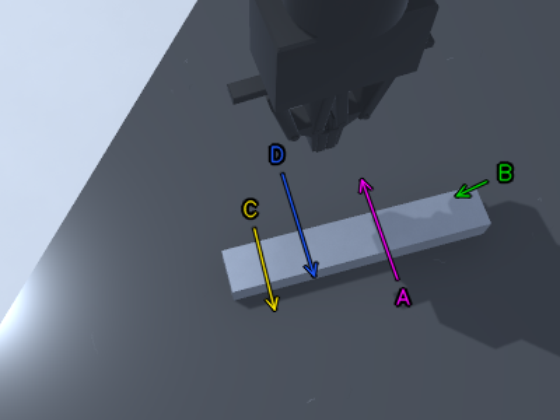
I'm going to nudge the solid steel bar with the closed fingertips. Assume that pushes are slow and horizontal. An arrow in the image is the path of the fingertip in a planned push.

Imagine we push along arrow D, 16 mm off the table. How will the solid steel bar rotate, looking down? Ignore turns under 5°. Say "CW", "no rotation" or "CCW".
CCW
